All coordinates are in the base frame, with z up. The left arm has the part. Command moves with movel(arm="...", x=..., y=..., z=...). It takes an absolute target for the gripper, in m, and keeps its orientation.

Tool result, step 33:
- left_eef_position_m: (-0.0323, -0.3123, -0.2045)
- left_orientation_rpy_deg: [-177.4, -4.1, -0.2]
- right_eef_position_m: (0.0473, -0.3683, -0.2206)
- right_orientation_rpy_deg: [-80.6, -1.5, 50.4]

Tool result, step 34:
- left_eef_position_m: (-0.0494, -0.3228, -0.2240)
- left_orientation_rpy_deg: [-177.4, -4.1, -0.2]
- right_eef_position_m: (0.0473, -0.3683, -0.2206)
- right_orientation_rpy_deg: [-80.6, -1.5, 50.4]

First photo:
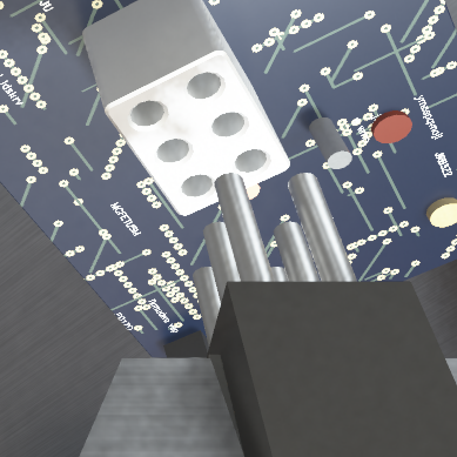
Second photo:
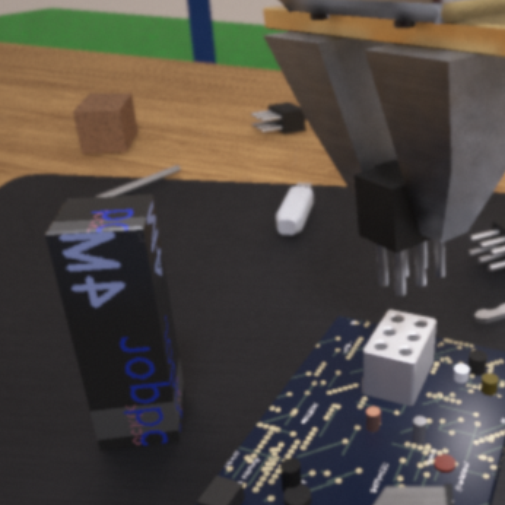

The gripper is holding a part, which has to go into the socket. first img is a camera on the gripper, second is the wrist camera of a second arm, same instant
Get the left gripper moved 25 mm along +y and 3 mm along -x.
movel(arm="left", x=-0.0524, y=-0.2978, z=-0.2240)

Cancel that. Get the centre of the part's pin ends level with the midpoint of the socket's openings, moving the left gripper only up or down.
movel(arm="left", x=-0.0494, y=-0.3228, z=-0.2429)

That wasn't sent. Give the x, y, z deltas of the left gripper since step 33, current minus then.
(-0.0171, -0.0105, -0.0195)
